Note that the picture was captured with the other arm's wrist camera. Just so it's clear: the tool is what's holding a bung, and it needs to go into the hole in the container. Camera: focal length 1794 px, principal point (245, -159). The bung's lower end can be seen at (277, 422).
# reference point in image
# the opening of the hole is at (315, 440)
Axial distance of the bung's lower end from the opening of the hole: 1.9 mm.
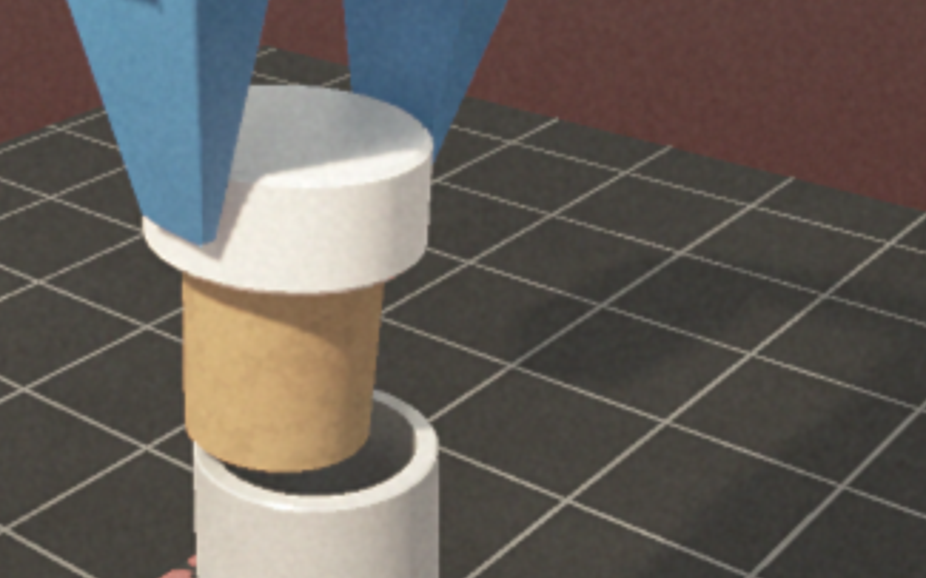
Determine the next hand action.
Swing the bung's tail end 3° left, pivoting on its bottom. Shift the bung 6 mm right and 2 mm towards the camera. Then guide it straight in.

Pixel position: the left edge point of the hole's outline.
(213, 441)

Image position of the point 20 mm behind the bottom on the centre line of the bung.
(282, 296)

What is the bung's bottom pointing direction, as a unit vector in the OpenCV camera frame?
[-0.04, 0.98, 0.18]

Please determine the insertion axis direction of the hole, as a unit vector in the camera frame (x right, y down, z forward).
[0.02, 0.98, 0.20]

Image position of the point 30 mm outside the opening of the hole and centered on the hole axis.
(311, 250)

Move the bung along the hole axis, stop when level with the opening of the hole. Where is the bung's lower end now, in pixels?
(277, 434)

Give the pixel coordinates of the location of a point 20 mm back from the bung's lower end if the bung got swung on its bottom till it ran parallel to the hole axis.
(274, 297)
